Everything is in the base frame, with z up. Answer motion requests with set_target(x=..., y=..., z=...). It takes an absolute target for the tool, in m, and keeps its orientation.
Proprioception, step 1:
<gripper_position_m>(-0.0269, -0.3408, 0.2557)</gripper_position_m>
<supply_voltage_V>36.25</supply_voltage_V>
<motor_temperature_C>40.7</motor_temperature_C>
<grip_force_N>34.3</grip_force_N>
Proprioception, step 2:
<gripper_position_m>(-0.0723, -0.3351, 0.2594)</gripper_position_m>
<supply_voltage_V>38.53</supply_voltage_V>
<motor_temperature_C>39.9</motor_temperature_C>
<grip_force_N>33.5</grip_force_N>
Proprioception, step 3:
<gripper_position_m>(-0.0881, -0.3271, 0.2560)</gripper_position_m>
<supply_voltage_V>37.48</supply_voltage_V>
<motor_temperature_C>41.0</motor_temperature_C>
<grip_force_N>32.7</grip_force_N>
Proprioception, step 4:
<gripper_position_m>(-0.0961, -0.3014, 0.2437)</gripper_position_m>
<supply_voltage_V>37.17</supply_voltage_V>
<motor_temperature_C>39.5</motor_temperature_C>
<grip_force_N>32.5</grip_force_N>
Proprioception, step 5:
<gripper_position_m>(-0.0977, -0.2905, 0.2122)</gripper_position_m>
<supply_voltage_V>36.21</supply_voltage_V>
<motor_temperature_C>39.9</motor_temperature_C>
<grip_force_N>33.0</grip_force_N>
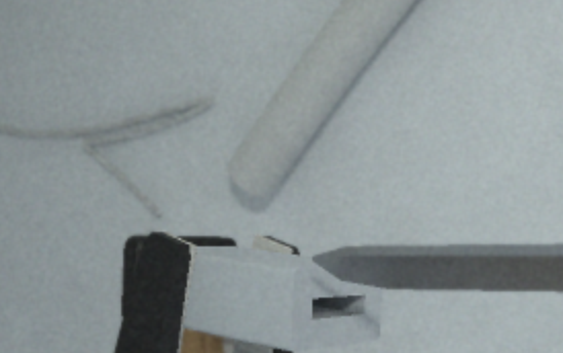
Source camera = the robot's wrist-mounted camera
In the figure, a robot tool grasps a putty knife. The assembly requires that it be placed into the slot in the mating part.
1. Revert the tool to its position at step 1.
set_target(x=-0.0269, y=-0.3408, z=0.2557)
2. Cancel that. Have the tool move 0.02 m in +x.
set_target(x=-0.0777, y=-0.2905, z=0.2122)
